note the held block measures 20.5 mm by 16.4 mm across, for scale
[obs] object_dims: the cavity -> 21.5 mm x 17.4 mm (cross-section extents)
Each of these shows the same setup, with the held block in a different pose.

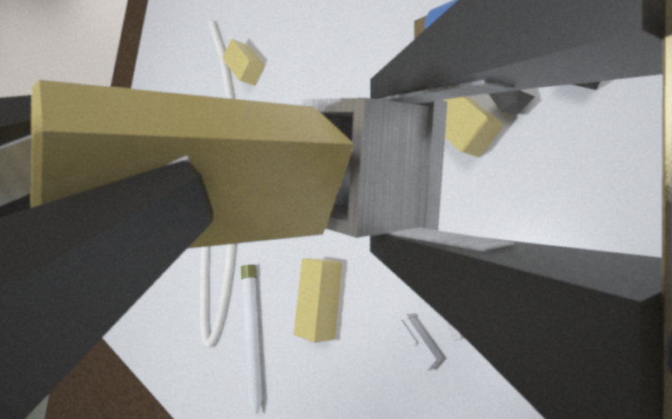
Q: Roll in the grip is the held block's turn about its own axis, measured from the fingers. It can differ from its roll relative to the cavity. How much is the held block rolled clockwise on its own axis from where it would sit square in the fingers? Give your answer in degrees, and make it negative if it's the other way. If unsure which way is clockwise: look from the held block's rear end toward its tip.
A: -1
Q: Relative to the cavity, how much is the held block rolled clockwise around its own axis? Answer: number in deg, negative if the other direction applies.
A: 25
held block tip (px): (321,169)
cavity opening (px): (322,163)

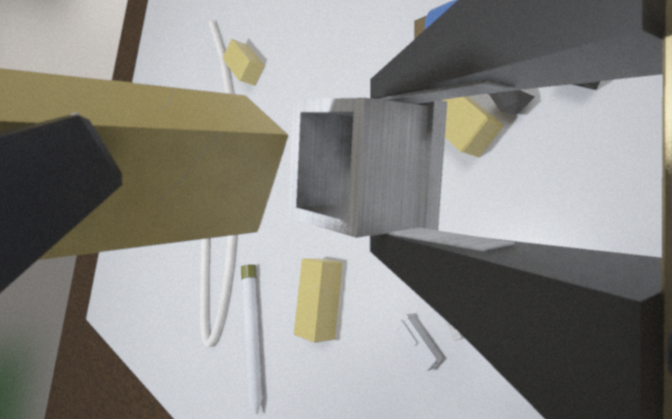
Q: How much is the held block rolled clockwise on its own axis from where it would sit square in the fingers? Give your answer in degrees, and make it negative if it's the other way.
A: 25
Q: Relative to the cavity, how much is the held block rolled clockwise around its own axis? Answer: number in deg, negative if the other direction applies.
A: 25
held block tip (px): (255,162)
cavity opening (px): (322,163)

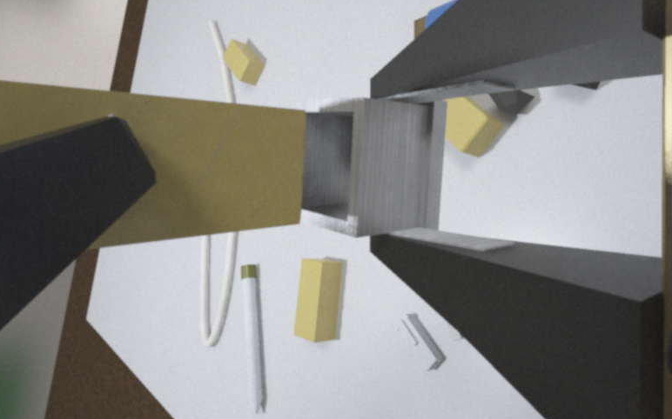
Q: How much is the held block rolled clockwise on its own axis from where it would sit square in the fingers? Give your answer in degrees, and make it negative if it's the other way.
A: 0
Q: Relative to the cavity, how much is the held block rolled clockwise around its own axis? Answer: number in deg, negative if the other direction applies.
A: 0
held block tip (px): (280,163)
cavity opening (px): (322,163)

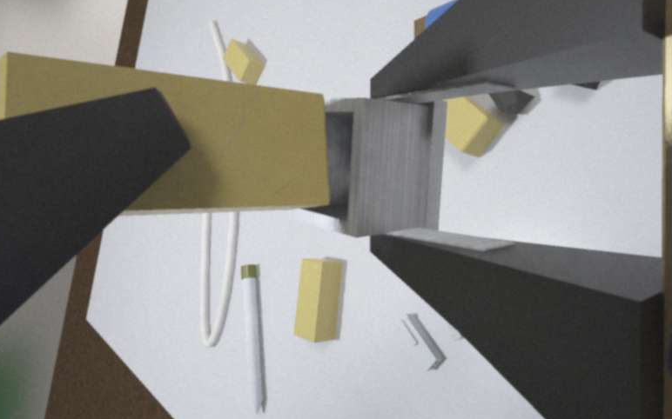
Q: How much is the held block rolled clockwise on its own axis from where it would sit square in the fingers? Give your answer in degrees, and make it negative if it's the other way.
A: -4
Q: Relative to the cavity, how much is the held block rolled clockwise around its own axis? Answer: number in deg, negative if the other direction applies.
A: -13
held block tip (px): (308,155)
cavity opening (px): (322,163)

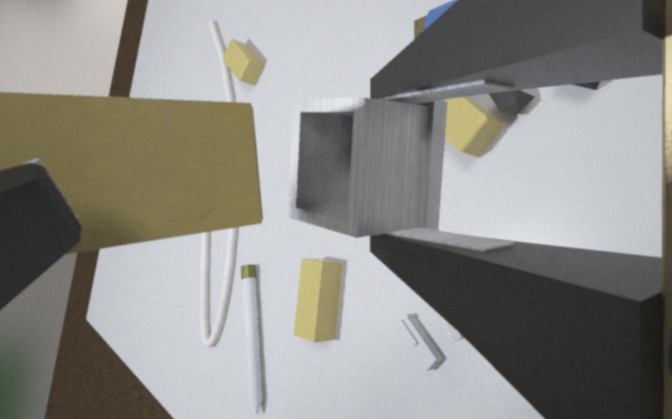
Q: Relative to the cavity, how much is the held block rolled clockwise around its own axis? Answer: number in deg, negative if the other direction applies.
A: -10
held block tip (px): (238,166)
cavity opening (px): (322,163)

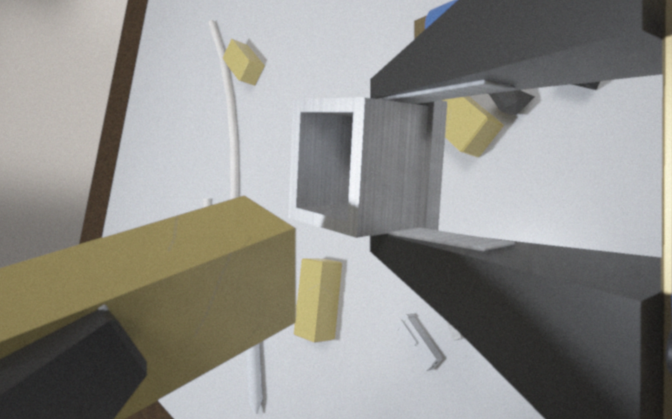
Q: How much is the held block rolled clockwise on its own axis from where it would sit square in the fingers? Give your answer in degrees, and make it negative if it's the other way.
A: 13
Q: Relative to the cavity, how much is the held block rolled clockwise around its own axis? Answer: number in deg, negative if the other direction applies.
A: 13
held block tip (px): (273,256)
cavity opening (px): (322,163)

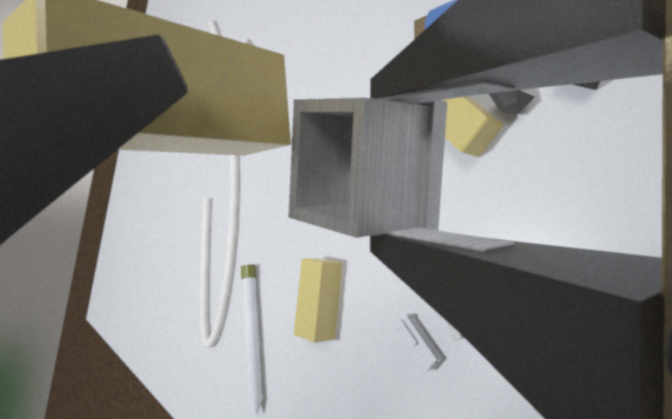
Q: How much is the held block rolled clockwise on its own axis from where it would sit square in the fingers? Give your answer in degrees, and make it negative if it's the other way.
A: -13
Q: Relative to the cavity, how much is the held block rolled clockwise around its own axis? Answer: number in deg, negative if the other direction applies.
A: -13
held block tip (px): (266,107)
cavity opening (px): (322,163)

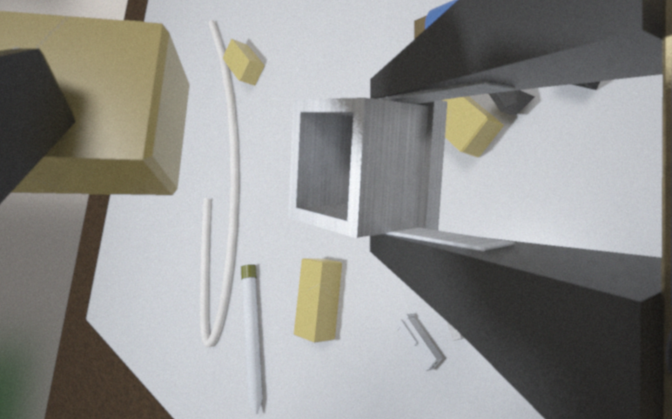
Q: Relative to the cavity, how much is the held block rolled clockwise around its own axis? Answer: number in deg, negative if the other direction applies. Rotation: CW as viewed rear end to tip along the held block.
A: -24
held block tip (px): (173,115)
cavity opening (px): (322,163)
